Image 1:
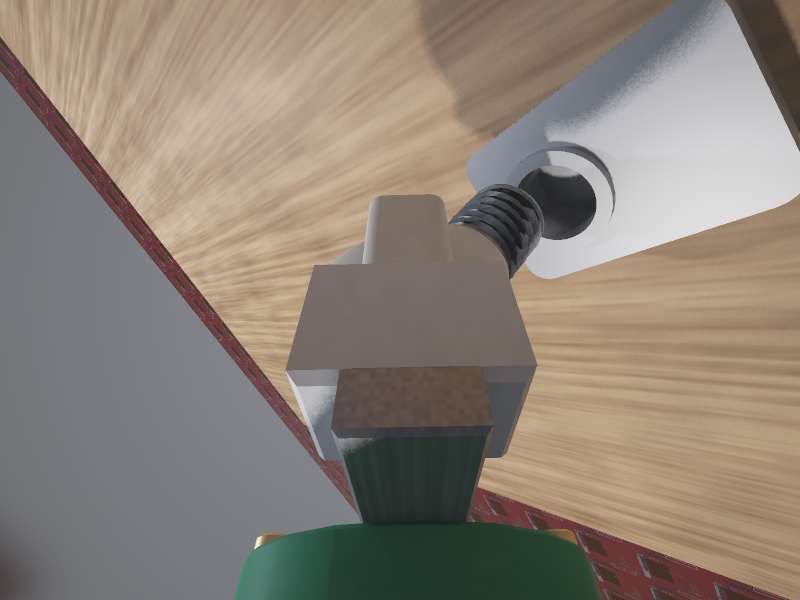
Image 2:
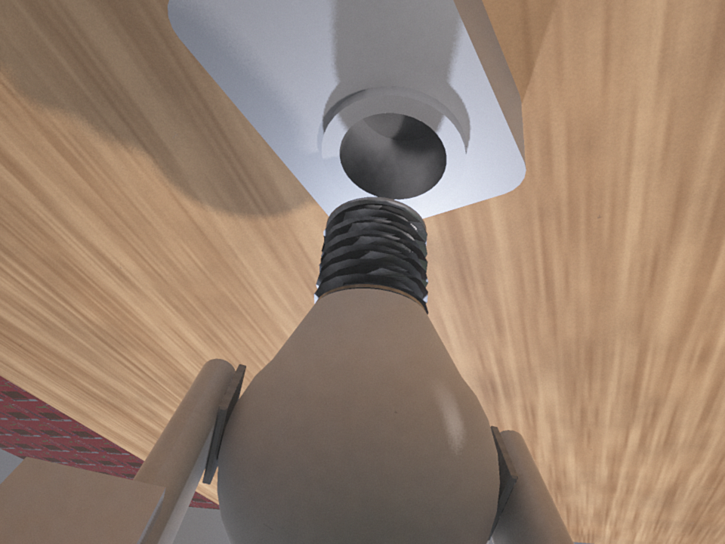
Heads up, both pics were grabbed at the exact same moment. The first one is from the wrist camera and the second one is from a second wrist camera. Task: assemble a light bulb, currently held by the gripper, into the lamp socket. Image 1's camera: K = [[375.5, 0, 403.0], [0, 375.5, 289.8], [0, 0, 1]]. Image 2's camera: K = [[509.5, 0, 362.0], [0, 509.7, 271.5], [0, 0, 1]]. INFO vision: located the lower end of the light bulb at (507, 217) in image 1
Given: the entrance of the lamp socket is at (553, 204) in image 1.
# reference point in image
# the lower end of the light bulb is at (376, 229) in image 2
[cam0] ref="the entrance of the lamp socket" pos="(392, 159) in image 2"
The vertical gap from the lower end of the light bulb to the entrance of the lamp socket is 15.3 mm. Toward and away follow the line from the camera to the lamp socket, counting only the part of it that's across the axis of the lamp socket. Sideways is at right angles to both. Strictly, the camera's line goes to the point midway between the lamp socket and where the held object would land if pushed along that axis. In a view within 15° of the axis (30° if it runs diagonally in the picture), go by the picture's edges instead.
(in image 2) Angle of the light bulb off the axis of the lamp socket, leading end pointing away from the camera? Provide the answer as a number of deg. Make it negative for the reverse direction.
-3
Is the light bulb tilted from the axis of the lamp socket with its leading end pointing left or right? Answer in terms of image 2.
left
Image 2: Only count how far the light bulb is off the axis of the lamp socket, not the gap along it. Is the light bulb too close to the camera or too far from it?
Too far
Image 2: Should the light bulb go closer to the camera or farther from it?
Closer
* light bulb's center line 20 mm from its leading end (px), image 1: (477, 252)
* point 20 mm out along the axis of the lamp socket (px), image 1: (532, 232)
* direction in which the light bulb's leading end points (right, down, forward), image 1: [0.59, -0.62, 0.52]
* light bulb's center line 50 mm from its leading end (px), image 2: (361, 429)
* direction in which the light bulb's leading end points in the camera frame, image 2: [0.07, -0.82, 0.57]
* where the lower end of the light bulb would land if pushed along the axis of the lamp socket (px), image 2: (384, 188)
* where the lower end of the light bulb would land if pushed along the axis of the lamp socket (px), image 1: (524, 198)
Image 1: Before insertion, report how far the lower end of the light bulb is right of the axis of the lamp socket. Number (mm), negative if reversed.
-9
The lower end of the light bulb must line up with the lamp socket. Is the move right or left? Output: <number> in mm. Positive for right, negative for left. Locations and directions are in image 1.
9
